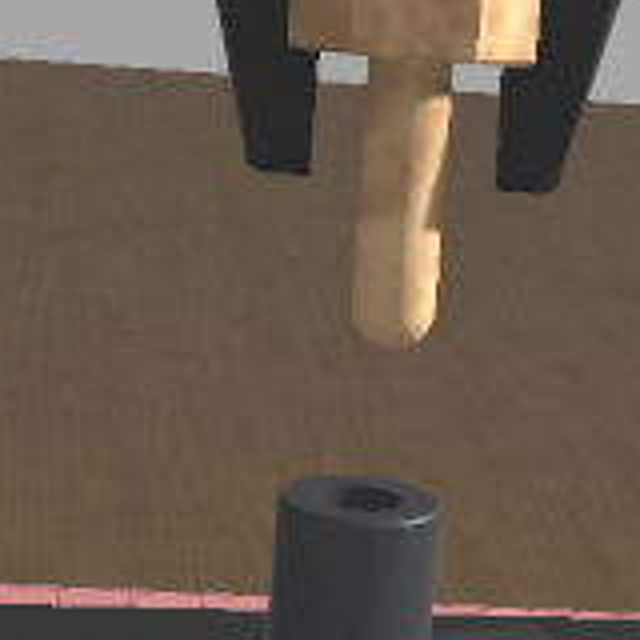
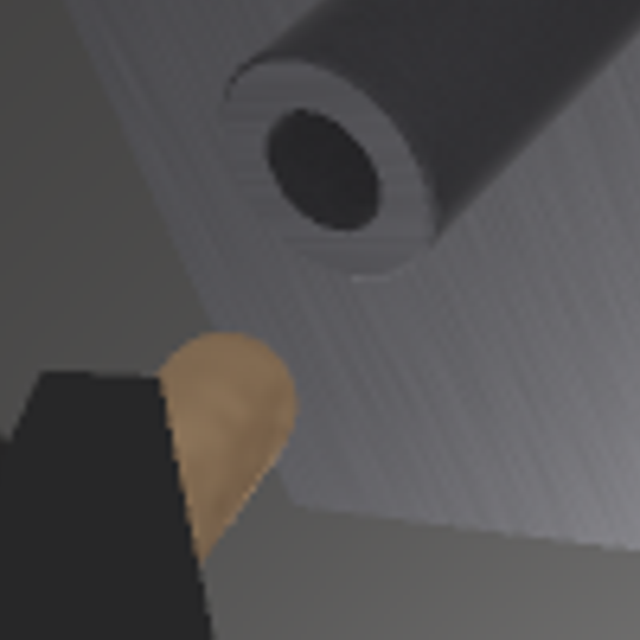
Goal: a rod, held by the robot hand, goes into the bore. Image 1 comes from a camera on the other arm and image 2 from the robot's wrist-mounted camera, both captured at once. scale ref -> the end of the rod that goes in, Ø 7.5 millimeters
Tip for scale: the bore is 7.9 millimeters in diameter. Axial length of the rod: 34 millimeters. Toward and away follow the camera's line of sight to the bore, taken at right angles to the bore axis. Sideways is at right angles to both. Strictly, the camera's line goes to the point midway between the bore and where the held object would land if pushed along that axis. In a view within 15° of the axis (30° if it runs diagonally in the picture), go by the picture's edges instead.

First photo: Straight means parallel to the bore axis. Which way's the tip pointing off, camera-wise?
Toward the camera.
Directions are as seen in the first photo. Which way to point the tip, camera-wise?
Away from the camera.
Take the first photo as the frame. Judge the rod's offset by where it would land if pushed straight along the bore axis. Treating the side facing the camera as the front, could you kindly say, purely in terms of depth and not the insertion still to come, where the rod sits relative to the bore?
Behind it
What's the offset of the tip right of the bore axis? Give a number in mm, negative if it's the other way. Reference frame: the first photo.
1.6
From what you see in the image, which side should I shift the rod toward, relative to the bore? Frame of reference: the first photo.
The left
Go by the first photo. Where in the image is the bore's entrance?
(360, 497)
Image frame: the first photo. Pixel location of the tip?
(390, 348)
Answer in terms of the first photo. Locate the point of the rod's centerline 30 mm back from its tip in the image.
(414, 8)
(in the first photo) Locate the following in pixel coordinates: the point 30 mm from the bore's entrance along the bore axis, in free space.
(388, 167)
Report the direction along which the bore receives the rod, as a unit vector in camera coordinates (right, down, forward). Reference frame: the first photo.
[-0.10, 0.94, 0.33]
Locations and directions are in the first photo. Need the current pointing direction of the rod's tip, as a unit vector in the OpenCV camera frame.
[-0.08, 0.98, 0.20]
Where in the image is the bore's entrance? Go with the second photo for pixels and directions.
(322, 172)
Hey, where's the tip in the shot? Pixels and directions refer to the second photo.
(257, 360)
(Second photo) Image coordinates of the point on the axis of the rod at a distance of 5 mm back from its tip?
(213, 420)
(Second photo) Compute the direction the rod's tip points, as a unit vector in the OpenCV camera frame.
[0.45, -0.69, 0.58]
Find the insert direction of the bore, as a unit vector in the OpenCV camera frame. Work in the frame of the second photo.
[0.56, -0.63, 0.53]
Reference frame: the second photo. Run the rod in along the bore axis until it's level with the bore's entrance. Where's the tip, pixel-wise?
(389, 230)
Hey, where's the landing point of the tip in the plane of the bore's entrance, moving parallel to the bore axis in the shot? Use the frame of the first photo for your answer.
(378, 484)
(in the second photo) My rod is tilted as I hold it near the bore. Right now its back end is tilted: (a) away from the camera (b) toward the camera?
b
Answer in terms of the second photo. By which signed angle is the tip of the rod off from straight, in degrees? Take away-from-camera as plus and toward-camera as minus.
+4°
